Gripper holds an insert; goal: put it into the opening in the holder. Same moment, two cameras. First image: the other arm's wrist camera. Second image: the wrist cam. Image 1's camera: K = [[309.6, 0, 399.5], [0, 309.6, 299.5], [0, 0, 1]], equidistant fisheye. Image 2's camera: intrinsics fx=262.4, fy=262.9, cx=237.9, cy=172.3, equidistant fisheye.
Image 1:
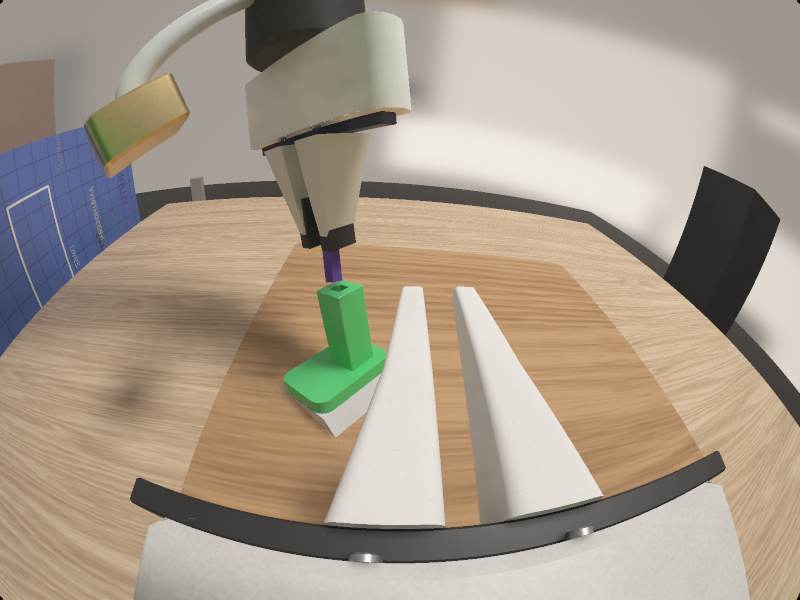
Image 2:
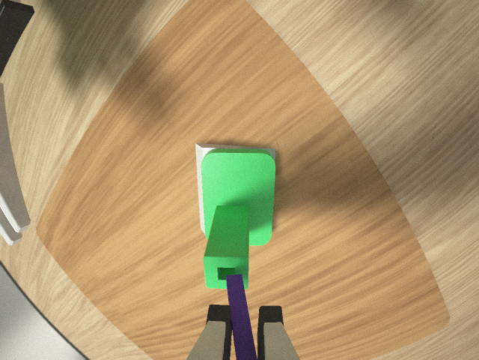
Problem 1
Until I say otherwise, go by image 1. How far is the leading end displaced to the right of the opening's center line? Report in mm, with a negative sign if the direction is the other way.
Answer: -2.5
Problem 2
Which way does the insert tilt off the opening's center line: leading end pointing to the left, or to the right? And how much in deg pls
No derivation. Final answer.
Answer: 3° left
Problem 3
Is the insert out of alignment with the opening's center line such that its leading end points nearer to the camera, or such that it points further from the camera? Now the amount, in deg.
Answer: 15° nearer
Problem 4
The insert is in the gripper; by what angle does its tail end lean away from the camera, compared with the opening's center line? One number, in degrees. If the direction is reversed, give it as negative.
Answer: 15
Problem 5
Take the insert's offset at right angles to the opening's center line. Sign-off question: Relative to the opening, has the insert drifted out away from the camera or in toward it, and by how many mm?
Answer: Out away from the camera, 2.9 mm
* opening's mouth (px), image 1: (339, 287)
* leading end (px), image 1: (334, 281)
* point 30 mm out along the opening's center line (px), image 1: (331, 239)
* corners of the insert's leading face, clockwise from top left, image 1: (325, 282), (335, 280), (342, 280), (333, 282)
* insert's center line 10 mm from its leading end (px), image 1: (332, 264)
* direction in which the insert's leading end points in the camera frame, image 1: [0.09, 0.98, 0.18]
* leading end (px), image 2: (233, 279)
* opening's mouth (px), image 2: (226, 274)
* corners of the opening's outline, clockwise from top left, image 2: (217, 267), (234, 268), (234, 280), (218, 279)
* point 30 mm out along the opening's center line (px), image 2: (220, 323)
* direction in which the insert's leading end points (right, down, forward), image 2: [-0.13, -0.52, 0.85]
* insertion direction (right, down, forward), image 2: [0.04, -0.34, 0.94]
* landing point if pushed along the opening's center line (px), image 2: (234, 274)
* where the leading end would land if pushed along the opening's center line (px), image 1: (335, 286)
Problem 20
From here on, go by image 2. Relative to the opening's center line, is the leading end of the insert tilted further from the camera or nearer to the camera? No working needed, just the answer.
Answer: nearer
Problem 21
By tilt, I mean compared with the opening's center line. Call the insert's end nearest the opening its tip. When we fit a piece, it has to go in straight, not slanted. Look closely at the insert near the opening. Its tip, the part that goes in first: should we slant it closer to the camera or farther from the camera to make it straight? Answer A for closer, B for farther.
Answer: B
